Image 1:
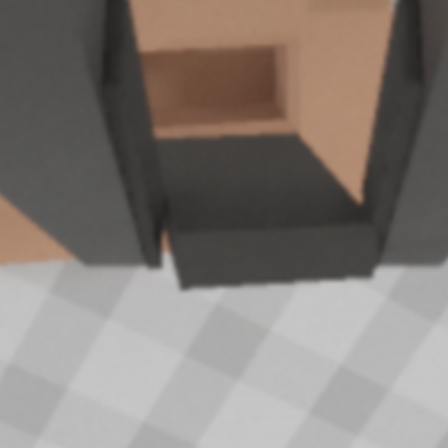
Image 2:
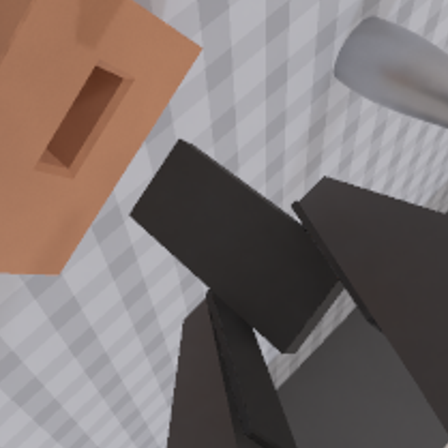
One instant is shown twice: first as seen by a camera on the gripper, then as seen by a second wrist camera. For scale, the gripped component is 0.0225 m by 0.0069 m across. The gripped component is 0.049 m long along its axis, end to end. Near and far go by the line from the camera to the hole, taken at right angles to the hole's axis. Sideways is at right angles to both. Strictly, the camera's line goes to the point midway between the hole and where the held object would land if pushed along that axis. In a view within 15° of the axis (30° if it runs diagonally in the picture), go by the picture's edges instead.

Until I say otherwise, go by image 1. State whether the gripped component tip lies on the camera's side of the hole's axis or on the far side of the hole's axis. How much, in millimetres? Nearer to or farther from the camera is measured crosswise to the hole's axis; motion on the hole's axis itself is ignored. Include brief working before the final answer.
Image 1: tip at (224, 157), hole at (205, 89)
Image 2: tip at (160, 179), hole at (85, 122)
Let g be the gap along the axis, d the offset away from image 1's camera, and s the offset to the right in image 1
s ≈ -1.7 mm
In image 1 it looks 10.2 mm out along the axis: 0.25 g + 0.97 d + 0.02 s = 10.2
In image 2 it looks 22.9 mm out along the axis: 0.8 g + 0.51 d - 0.33 s = 22.9
Solving: g = 25.4 mm, d = 4.0 mm
Final answer: Far side, 4.0 mm
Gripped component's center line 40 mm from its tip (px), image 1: (265, 232)
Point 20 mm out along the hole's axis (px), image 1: (219, 119)
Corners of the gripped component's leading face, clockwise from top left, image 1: (148, 138), (296, 131), (296, 176), (150, 183)
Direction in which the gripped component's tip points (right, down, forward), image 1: [-0.16, -0.38, 0.91]
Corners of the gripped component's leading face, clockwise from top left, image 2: (178, 137), (193, 144), (143, 218), (127, 214)
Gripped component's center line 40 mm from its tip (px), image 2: (286, 282)
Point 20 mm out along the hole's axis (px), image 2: (136, 164)
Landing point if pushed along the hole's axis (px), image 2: (94, 126)
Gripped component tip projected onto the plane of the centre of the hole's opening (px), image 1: (205, 114)

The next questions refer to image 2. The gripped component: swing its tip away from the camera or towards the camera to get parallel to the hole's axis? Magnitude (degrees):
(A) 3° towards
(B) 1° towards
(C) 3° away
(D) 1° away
A

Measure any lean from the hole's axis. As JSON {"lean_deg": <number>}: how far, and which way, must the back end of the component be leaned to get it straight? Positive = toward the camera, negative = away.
{"lean_deg": -3}
